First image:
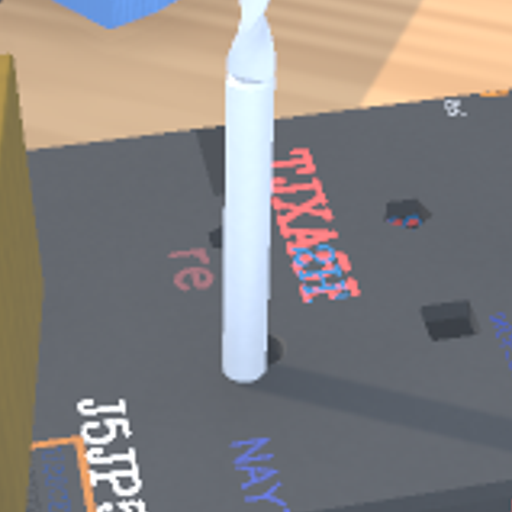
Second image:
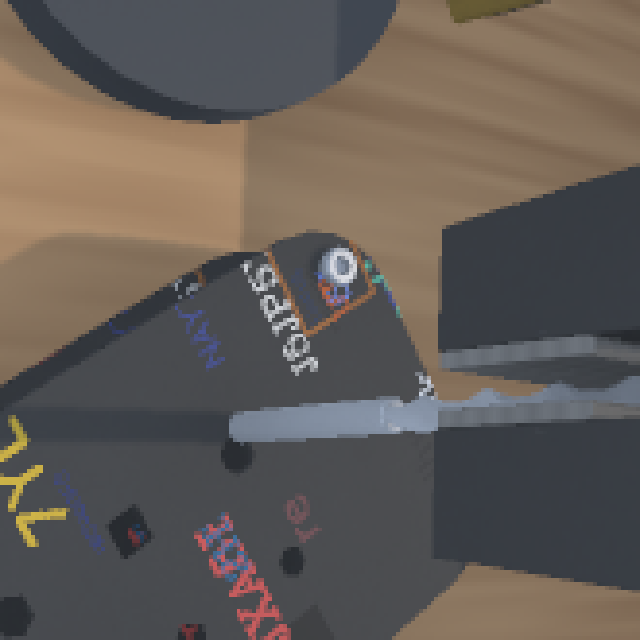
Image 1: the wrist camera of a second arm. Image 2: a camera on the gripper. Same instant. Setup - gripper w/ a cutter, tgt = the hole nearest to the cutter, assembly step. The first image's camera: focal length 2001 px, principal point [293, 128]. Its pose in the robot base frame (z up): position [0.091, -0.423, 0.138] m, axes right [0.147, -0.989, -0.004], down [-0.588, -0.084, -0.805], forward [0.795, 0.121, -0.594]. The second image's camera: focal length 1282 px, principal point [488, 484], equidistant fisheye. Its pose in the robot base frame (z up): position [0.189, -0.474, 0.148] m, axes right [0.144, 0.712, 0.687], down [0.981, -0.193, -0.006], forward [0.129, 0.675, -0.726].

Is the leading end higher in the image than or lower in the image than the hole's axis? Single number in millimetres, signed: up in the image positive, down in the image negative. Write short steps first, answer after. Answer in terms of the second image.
Leading end at [239, 428], hole at [237, 454]
Gap along the axis ≈ 0.2 mm
Pushed straight in, it lands at [238, 428]
Its miss has a component of 26.7 px up in the image
Scale that way ≈ 9.75 px/mm
Offset = 26.7 / 9.75 = 2.7 mm
Answer: 2.7

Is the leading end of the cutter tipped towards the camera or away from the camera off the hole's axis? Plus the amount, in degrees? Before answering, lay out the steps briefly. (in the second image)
If it were straight, the cutter would be seen about 32° from end-on
It's seen about 30° from end-on
Its back end leans 32 - 30 = 2° towards the camera, so its leading end points away from the camera
Answer: Away, 2°

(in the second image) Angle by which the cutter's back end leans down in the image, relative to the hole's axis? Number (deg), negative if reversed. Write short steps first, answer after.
Leading end at [239, 428]
50 mm back along its center line: [592, 400]
If it were straight, that would be at [610, 401]
The difference has a component of 1.5 px up in the image
At about 13.76 px/mm, that's 1.5 / 13.76 = 0.1 mm
Its back end leans asin(0.1 / 50) = 0° that way
Answer: 0

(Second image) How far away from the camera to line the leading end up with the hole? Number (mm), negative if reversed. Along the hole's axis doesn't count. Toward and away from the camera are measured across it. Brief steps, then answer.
The second image: leading end at [239, 428], hole at [237, 454]
The first image: leading end at [244, 369], hole at [259, 348]
Let g be the gap along the axis, d the offset away from the second image's camera, and s the offset downward in the second image
s ≈ -2.7 mm
In the second image it looks 0.4 mm out along the axis: 0.53 g + 0.85 d + 0.02 s = 0.4
In the first image it looks -1.6 mm out along the axis: 0.74 g + 0.2 d + 0.65 s = -1.6
Solving: g = 0.1 mm, d = 0.5 mm
Answer: -0.5
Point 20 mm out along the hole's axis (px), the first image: [255, 131]
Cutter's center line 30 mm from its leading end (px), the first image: [251, 30]
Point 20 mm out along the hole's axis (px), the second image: [355, 449]
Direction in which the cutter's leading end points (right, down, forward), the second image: [-0.66, 0.01, 0.75]
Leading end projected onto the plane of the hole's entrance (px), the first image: [244, 371]
